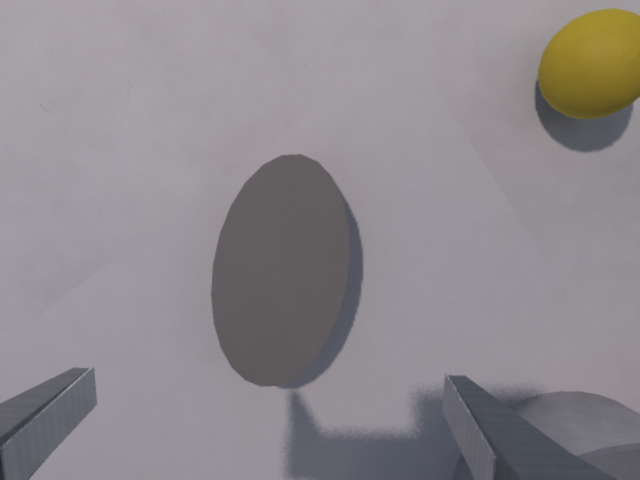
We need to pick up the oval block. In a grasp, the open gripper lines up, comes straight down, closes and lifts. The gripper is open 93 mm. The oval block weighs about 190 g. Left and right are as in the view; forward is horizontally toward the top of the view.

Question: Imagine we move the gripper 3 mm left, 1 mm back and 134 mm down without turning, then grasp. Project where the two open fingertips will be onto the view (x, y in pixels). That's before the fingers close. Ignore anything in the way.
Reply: (211, 267) and (372, 270)

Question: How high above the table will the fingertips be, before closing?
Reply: 10 mm

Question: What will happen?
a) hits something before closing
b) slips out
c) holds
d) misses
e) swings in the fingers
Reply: c
